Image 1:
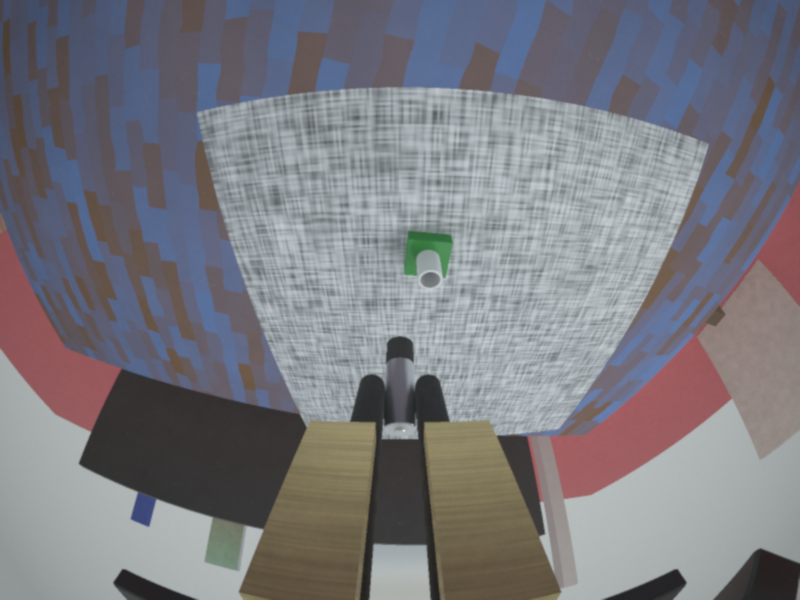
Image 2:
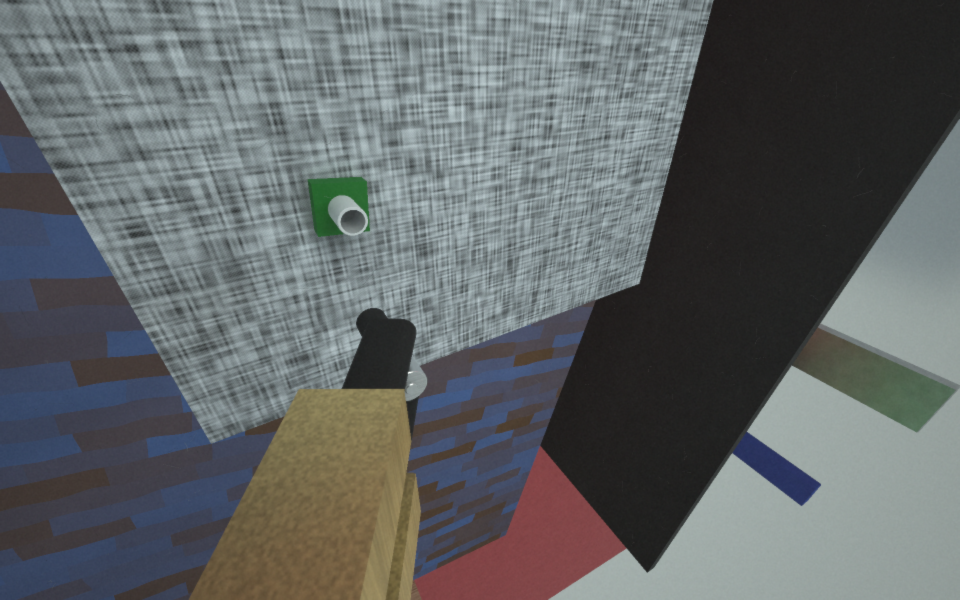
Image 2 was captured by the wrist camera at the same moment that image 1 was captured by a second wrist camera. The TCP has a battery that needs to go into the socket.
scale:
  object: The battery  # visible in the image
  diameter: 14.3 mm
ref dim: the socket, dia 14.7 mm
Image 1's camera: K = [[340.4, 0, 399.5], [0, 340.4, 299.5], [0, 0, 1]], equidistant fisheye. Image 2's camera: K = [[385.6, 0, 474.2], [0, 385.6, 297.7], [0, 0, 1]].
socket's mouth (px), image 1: (430, 280)
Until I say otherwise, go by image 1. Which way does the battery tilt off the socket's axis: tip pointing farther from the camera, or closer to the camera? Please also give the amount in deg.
0 deg
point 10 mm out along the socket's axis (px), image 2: (357, 227)
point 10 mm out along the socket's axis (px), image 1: (431, 289)
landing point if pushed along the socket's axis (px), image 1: (400, 262)
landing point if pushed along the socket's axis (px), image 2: (334, 260)
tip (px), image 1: (400, 344)
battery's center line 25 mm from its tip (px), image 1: (399, 383)
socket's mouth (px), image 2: (353, 221)
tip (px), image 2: (370, 320)
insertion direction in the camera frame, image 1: [0.00, -0.67, 0.74]
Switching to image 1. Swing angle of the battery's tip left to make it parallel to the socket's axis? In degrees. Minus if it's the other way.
0
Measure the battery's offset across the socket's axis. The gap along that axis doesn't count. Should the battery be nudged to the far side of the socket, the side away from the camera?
Yes
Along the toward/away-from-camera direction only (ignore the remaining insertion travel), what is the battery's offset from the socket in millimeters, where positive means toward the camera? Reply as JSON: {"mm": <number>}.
{"mm": 16.7}
